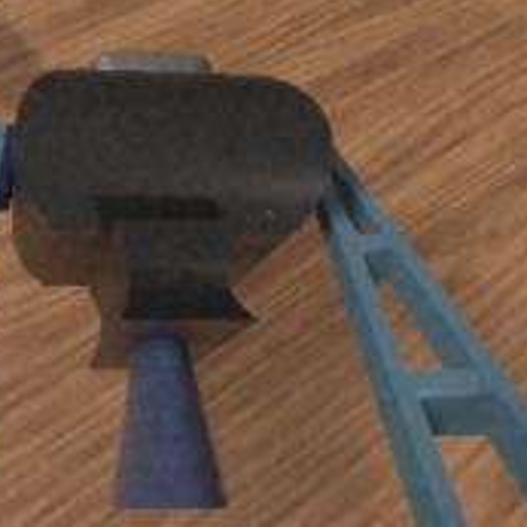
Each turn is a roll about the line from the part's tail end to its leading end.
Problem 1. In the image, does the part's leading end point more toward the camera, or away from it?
away
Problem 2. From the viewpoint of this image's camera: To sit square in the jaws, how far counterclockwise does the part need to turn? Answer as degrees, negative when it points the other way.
6
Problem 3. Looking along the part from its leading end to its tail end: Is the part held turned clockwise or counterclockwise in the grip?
counterclockwise
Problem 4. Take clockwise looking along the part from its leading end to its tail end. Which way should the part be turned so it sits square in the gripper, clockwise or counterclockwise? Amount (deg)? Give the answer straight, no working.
clockwise, 6°
